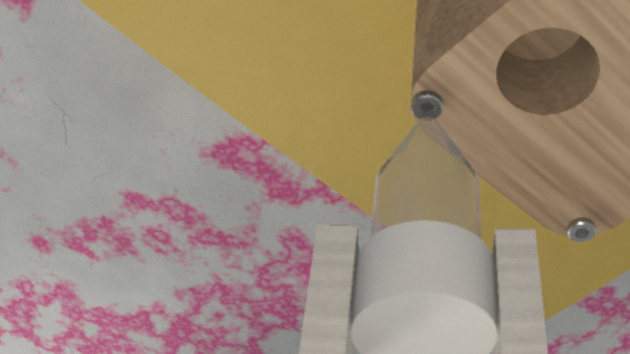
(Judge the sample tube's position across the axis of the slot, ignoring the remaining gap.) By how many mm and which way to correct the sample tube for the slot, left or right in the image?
22.2 mm right
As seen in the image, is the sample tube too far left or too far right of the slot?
Too far left
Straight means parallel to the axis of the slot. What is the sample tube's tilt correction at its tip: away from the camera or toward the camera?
The tip needs 3° away from the camera.
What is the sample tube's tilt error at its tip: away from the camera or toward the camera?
The tip is off by 3° toward the camera.
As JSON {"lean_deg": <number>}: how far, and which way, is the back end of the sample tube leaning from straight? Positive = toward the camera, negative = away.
{"lean_deg": -3}
